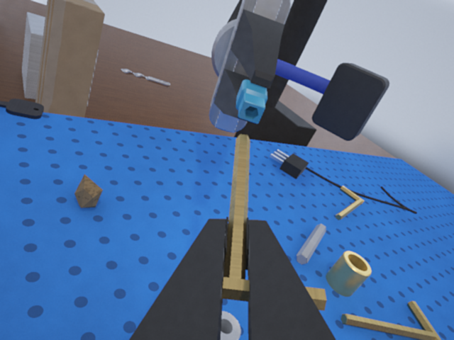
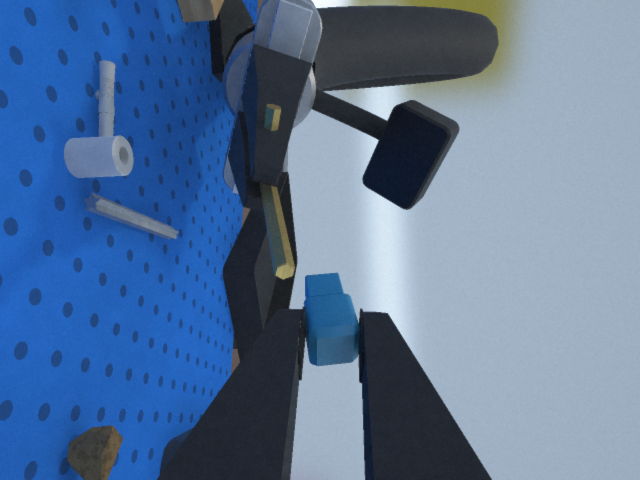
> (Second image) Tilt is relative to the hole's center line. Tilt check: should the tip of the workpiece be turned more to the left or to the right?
left
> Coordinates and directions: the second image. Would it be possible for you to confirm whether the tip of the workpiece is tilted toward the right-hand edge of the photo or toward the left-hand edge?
It is tilted toward the right-hand edge.
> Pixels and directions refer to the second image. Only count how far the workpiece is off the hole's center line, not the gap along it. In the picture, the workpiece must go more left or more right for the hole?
More right
